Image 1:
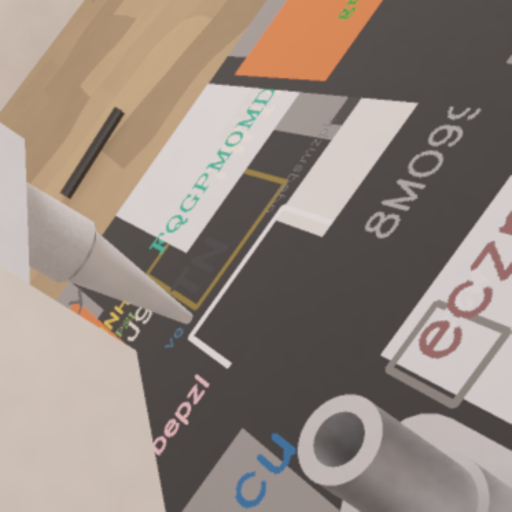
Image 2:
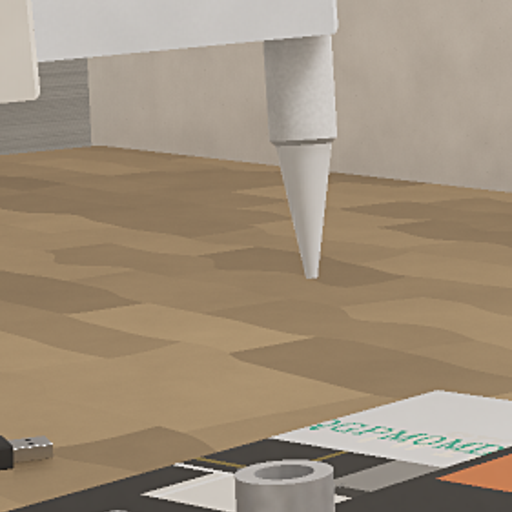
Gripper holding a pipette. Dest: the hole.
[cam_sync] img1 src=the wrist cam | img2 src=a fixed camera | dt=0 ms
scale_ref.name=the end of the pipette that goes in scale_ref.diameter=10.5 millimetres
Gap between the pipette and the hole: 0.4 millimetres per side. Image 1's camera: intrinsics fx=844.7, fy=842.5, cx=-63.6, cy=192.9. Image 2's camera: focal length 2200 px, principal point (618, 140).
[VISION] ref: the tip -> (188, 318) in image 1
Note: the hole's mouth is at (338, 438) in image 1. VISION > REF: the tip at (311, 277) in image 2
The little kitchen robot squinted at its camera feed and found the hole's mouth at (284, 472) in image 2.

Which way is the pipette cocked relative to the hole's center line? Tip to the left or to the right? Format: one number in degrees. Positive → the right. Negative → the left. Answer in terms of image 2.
1

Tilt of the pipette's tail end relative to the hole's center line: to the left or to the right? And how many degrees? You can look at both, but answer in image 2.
1° left

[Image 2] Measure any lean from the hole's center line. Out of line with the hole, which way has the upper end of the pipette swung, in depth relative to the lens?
Away from the lens
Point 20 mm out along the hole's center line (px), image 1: (261, 386)
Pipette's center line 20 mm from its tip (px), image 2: (305, 170)
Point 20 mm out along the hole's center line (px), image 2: (279, 366)
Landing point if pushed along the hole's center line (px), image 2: (319, 466)
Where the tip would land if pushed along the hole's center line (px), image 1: (325, 412)
